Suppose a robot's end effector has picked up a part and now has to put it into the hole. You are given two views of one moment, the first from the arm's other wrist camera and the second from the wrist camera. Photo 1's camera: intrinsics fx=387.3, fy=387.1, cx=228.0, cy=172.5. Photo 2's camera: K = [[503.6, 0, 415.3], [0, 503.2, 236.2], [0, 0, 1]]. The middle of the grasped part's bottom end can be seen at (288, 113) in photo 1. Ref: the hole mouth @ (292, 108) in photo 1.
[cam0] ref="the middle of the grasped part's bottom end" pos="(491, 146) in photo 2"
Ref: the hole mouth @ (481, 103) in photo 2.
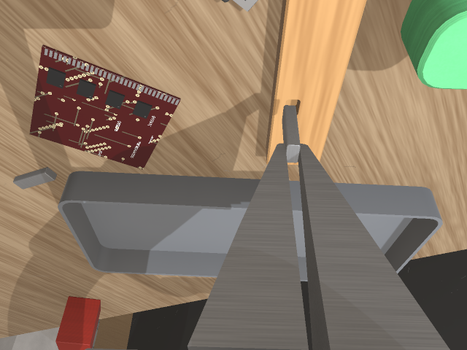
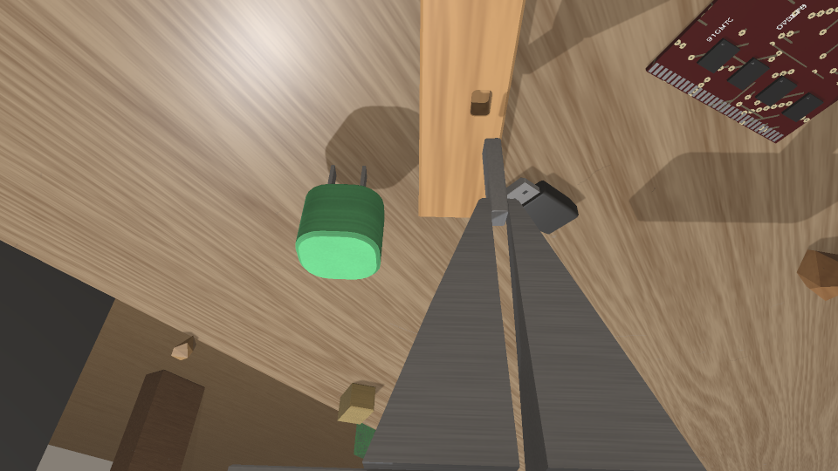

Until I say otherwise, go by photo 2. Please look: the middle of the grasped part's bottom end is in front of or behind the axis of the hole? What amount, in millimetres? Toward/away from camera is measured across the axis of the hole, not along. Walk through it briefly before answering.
Photo 2: tip at (491, 146), hole at (481, 103)
Photo 1: tip at (288, 113), hole at (292, 108)
Let g be the gap along the axis, d the offset away from photo 2's camera, and s the offset to the right in photo 2
s ≈ 1.9 mm
In photo 2 it looks 13.7 mm out along the axis: 0.61 g + 0.79 d - 0.01 s = 13.7
In photo 1 it looks 2.2 mm out along the axis: 0.68 g - 0.73 d - 0.02 s = 2.2
Solving: g = 12.0 mm, d = 8.1 mm
Answer: Behind, 8.1 mm

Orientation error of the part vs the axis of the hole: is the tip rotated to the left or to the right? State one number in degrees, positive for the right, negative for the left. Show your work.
Tip at (491, 146)
20 mm back along its center line: (496, 198)
If it were straight, that would be at (495, 192)
The difference has a component of 0.3 px to the right
At about 3.38 px/mm, that's 0.3 / 3.38 = 0.1 mm
Its back end leans asin(0.1 / 20) = 0° that way
Answer: 0

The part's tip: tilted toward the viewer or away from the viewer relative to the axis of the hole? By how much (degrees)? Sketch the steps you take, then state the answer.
If it were straight, the part would be seen about 42° from end-on
It's seen about 51° from end-on
Its back end leans 51 - 42 = 9° away from the viewer, so its tip points toward the viewer
Answer: Toward, 9°

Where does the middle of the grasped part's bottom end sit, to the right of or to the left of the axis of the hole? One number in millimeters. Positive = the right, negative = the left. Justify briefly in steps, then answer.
Tip at (491, 146), hole at (481, 103)
Gap along the axis ≈ 12.0 mm
Pushed straight in, it lands at (488, 122)
Its miss has a component of 5.9 px to the right
Scale that way ≈ 3.07 px/mm
Offset = 5.9 / 3.07 = 1.9 mm
Answer: 1.9
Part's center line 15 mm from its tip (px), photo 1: (290, 134)
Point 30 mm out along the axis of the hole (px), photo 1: (297, 157)
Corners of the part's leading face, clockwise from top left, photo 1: (283, 104), (296, 105), (293, 122), (281, 121)
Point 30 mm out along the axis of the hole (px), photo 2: (486, 168)
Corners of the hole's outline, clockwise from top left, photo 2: (472, 90), (493, 90), (489, 116), (470, 115)
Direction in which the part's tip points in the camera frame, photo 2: [0.00, -0.87, 0.49]
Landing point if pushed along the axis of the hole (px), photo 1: (286, 95)
